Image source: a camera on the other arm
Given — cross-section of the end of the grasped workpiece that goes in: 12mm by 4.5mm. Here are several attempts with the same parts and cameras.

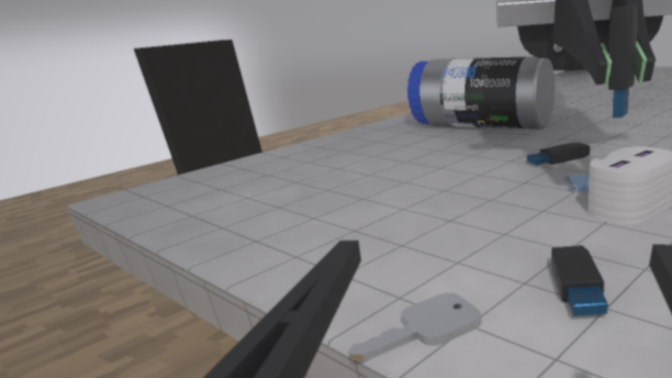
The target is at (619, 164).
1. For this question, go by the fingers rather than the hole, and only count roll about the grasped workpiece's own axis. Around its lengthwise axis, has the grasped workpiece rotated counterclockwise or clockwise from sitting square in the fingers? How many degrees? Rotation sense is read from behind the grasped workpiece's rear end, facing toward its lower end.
Clockwise, 28°
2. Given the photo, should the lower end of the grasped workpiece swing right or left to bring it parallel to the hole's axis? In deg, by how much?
Left, 1°

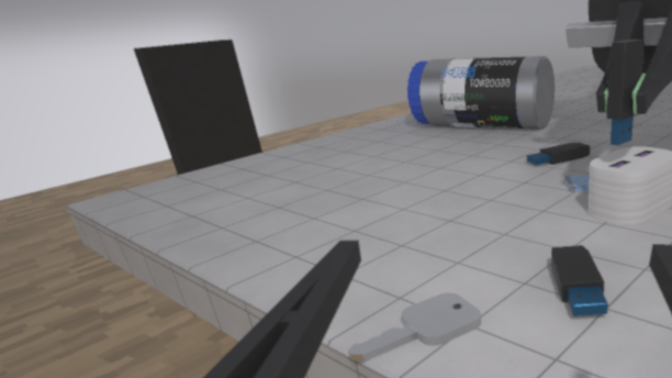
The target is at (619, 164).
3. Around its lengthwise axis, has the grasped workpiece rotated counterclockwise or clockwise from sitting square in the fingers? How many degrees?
Clockwise, 16°
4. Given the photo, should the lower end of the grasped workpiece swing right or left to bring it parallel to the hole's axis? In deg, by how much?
0°

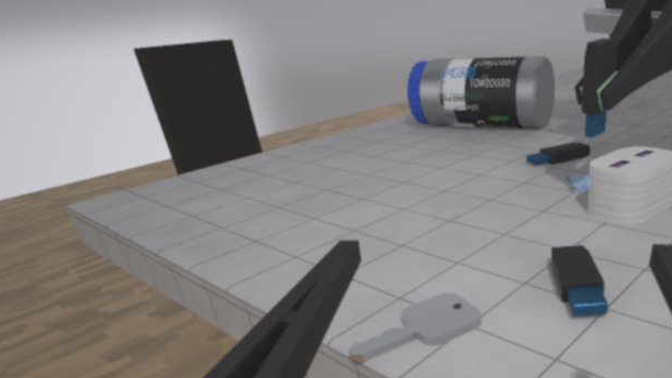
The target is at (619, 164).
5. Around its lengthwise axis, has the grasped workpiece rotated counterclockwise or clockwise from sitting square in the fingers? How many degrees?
0°
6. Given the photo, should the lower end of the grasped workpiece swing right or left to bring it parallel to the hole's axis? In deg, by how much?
Right, 2°

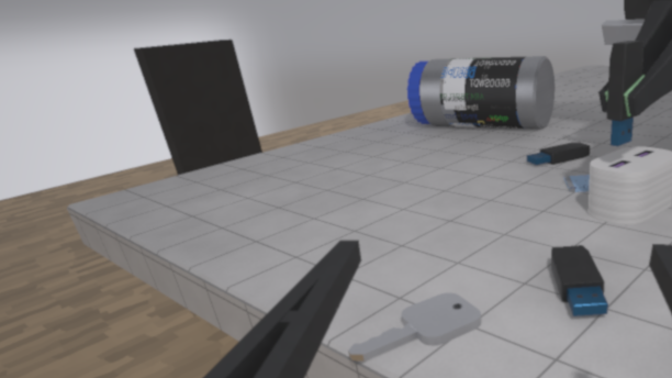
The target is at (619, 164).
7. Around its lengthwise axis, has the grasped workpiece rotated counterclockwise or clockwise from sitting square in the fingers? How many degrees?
0°
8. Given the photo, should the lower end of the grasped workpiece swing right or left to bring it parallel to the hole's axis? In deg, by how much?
0°

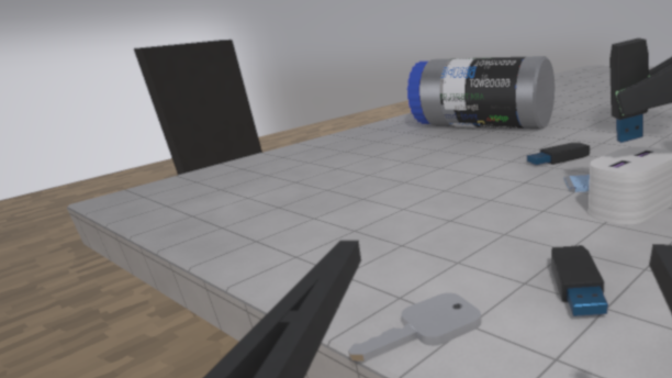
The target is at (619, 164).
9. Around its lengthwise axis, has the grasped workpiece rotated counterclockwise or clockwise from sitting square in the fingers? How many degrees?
Counterclockwise, 23°
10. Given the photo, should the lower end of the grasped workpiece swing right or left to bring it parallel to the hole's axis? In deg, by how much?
Left, 4°

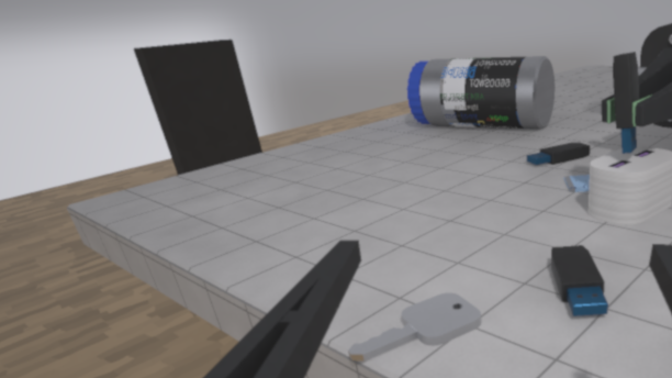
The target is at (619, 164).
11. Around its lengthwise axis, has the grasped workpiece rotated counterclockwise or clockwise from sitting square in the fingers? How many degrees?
Counterclockwise, 22°
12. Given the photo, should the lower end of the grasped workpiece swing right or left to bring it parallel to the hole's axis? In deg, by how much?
Left, 7°

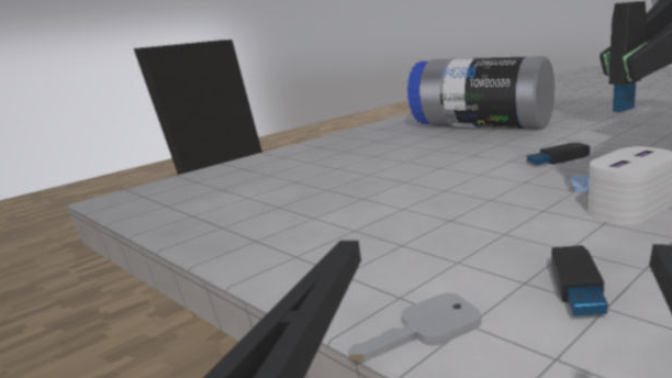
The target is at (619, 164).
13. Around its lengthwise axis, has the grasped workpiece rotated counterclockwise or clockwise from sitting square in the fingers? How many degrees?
Counterclockwise, 19°
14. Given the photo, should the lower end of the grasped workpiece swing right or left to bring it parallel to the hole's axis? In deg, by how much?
0°

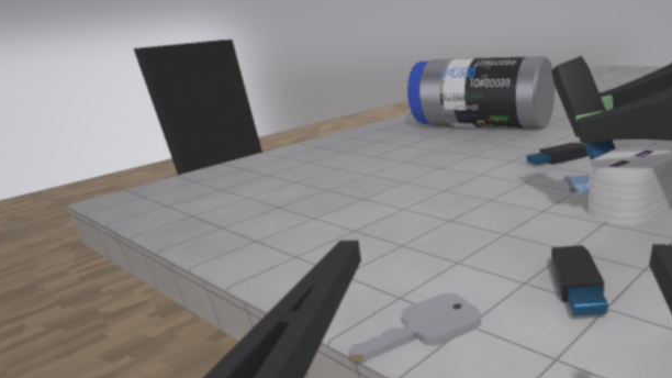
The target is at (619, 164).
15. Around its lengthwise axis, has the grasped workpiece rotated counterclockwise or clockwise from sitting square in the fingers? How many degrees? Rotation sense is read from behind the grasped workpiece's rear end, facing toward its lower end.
Counterclockwise, 34°
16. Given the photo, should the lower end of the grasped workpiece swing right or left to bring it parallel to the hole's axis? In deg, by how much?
Left, 25°
